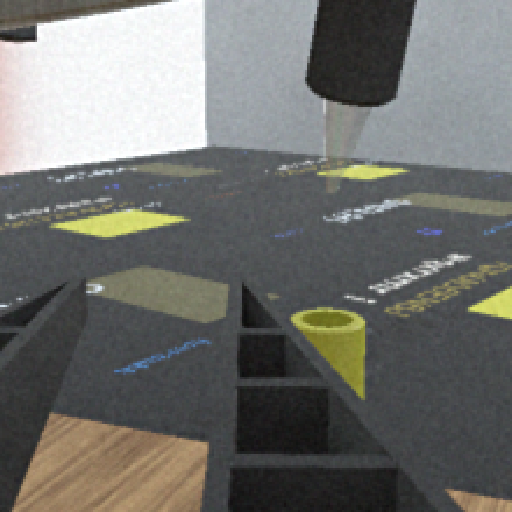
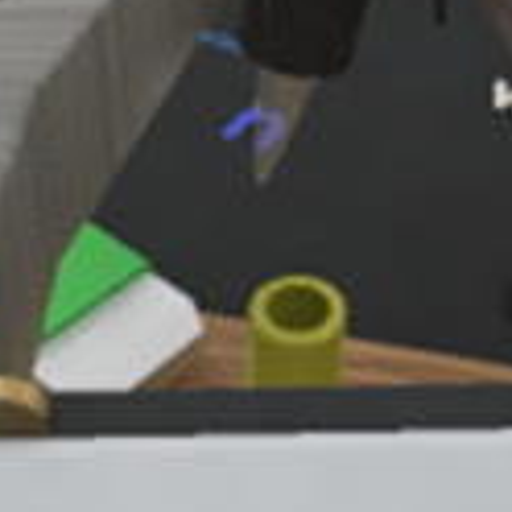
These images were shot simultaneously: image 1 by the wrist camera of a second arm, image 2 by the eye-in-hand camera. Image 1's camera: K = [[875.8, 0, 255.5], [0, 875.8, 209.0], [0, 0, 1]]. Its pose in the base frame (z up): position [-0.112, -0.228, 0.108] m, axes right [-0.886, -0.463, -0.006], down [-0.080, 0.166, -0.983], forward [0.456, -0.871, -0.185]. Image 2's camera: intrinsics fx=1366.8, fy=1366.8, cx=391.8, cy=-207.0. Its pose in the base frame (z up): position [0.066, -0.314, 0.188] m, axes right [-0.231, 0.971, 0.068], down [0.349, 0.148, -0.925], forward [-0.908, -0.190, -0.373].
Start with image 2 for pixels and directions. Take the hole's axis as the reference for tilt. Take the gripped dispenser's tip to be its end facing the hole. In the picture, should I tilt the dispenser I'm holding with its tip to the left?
No

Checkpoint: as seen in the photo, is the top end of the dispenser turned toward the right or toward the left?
right

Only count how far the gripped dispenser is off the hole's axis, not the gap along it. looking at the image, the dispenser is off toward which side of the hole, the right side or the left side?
the left side

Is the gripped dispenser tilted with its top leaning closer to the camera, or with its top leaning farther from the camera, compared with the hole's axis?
Farther

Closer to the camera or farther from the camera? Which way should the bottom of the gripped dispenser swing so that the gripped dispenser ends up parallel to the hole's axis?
Farther
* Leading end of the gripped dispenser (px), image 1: (331, 192)
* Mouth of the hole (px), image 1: (326, 319)
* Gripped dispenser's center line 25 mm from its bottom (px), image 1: (360, 33)
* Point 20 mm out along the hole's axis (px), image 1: (328, 191)
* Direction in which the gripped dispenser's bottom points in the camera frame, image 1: [-0.14, 0.91, 0.40]
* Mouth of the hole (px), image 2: (298, 308)
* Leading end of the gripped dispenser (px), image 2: (260, 180)
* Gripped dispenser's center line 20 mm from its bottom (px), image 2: (300, 23)
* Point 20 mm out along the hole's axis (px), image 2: (305, 174)
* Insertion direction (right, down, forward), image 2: [-0.07, 0.93, 0.37]
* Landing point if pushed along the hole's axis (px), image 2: (255, 308)
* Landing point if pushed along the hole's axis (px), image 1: (329, 309)
